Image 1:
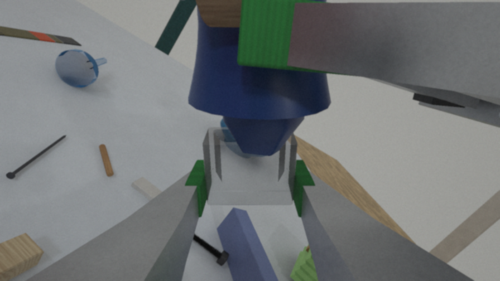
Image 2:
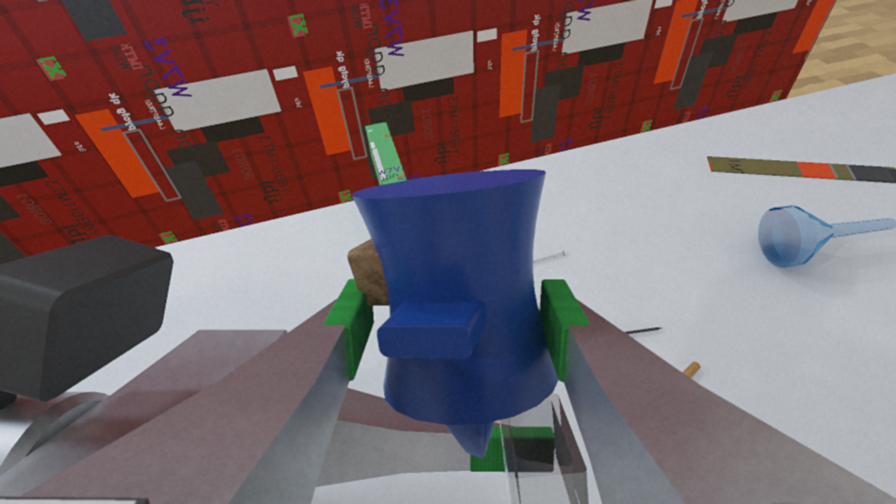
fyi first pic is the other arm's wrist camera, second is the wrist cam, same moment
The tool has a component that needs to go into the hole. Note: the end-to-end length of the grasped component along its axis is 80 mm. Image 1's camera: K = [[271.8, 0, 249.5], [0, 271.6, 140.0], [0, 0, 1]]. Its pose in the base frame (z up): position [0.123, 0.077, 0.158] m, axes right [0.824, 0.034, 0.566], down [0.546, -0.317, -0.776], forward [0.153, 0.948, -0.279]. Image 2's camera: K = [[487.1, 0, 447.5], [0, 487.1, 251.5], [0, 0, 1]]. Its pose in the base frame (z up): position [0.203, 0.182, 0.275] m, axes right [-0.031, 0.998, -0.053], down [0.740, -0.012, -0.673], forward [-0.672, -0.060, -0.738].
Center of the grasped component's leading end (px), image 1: (258, 151)
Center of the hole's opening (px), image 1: (249, 135)
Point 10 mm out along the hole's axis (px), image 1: (249, 115)
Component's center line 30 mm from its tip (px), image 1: (259, 77)
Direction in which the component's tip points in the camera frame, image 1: [-0.01, 0.92, 0.40]
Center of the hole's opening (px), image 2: (536, 430)
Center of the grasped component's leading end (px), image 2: (478, 440)
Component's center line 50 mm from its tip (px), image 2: (460, 286)
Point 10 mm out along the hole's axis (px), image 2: (533, 401)
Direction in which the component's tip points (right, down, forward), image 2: [0.11, 0.97, 0.23]
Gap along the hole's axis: 0.7 mm
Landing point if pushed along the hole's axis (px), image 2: (478, 442)
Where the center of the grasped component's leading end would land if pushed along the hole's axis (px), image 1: (258, 152)
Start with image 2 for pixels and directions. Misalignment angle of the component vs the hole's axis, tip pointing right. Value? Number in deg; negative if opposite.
0
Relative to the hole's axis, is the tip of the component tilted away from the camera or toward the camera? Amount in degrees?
0 deg
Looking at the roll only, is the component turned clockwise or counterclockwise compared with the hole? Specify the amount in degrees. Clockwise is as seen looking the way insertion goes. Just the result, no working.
Clockwise, 14 deg
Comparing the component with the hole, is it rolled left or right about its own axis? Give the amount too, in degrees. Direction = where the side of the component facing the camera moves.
Left, 14 deg
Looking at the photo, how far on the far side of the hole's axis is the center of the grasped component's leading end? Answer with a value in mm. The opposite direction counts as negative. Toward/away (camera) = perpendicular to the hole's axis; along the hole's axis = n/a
-3.9
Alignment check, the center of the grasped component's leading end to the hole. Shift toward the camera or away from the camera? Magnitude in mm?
Away, 3.9 mm
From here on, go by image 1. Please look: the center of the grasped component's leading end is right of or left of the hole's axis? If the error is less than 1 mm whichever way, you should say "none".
Right
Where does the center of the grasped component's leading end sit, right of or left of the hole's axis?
Right
